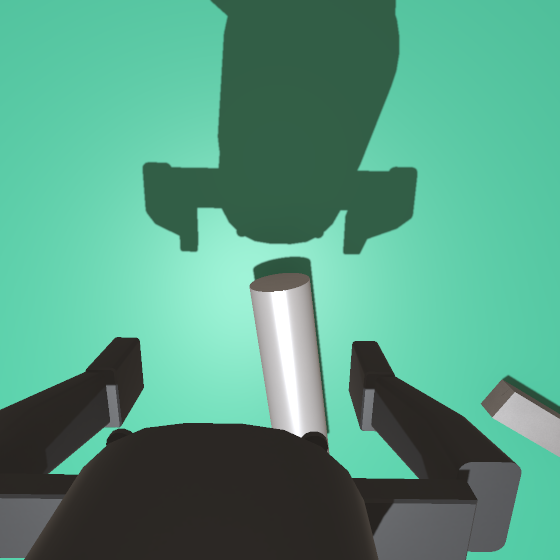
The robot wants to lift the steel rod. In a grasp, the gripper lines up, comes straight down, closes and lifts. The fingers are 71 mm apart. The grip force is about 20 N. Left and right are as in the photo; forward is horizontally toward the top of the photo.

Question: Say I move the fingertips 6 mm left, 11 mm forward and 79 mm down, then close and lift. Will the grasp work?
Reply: No

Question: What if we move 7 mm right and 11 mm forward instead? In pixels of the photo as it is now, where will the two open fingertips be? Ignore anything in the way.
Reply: (159, 332) and (371, 336)

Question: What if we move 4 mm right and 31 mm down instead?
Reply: (177, 327) and (348, 329)
